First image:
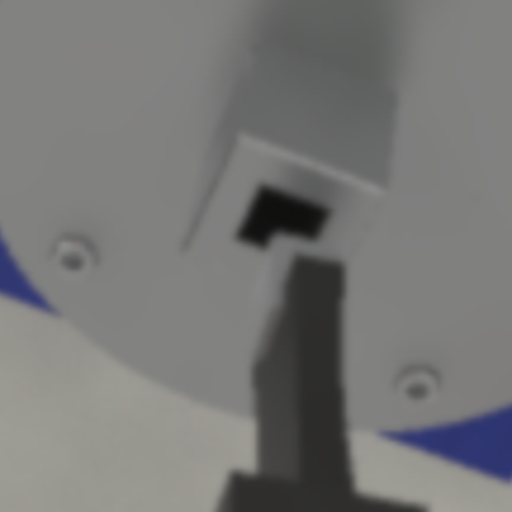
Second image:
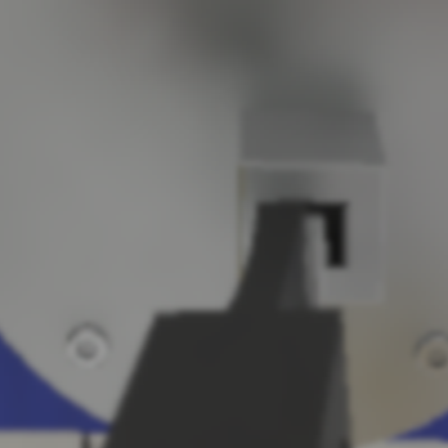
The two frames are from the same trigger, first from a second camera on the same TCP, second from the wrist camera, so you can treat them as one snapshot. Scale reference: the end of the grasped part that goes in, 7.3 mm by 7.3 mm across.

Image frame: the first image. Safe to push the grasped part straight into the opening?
No. Swing the grasped part's tail end 7° left and 3° to the near side, pivoting on its tip. Roll it 6° clockwise, as seen from its tail end. Shift the grasped part 2.0 mm left and 1.1 mm to the near side. Then guide it straight in.
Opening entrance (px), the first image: x=282, y=224
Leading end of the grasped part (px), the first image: x=296, y=258
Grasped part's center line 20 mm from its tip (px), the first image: x=299, y=396
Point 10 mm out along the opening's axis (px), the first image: x=272, y=283
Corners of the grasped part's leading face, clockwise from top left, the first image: x=279, y=234, x=328, y=245, x=313, y=282, x=265, y=271
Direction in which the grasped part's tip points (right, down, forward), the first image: [-0.02, -0.57, 0.82]
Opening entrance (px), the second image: x=311, y=234
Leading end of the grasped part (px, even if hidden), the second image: x=293, y=242
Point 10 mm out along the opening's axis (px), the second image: x=315, y=268
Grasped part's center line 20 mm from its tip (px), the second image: x=276, y=313
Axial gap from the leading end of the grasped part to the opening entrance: 4.0 mm
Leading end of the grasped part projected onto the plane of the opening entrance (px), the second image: x=292, y=229
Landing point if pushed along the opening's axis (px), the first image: x=300, y=235
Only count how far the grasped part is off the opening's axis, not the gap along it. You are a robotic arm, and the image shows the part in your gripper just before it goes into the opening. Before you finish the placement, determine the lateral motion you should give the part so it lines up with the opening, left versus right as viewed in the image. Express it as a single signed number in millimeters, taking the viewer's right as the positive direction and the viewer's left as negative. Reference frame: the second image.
+2.2 mm
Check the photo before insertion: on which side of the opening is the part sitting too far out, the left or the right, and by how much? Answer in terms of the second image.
The left, 2.2 mm
